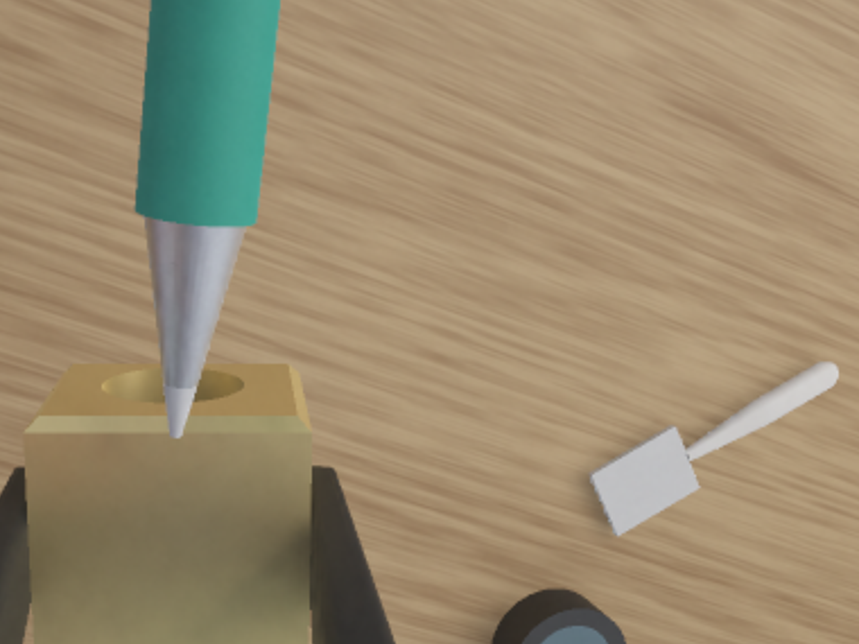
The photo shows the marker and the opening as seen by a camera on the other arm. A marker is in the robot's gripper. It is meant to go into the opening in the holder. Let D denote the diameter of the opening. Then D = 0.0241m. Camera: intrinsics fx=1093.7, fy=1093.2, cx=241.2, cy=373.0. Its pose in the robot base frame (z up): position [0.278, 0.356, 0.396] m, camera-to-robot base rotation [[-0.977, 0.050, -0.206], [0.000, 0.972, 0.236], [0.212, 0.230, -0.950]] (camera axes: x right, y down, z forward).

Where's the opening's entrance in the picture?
[173, 384]
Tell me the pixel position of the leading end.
[175, 435]
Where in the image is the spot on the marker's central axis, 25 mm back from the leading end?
[191, 260]
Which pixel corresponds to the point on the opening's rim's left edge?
[101, 385]
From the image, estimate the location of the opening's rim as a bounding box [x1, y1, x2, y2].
[101, 368, 243, 402]
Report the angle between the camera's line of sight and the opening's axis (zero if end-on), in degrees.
76 deg
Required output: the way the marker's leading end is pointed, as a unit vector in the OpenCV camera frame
[-0.10, 0.95, 0.28]
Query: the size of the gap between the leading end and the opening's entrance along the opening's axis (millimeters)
1.0 mm
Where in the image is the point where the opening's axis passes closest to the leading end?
[173, 378]
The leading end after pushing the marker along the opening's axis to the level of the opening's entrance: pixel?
[175, 442]
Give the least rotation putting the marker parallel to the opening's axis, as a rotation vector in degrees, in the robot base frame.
[4, 0, 5]
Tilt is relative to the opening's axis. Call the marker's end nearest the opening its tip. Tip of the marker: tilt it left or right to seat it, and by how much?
Right by 6°
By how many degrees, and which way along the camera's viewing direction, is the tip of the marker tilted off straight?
3° away from the camera
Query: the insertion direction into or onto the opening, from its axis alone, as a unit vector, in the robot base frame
[0.00, 1.00, 0.00]
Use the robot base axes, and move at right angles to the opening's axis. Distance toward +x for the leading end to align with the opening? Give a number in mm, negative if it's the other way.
-4.7
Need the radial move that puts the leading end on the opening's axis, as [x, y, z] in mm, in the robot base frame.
[-4.7, -0.1, -32.7]
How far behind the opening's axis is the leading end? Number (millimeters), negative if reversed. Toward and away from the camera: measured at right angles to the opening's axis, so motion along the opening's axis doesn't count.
-33.0
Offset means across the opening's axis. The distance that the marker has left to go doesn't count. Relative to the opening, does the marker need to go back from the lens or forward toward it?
Back from the lens, 33.0 mm.
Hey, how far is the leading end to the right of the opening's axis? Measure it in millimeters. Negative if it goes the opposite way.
0.2
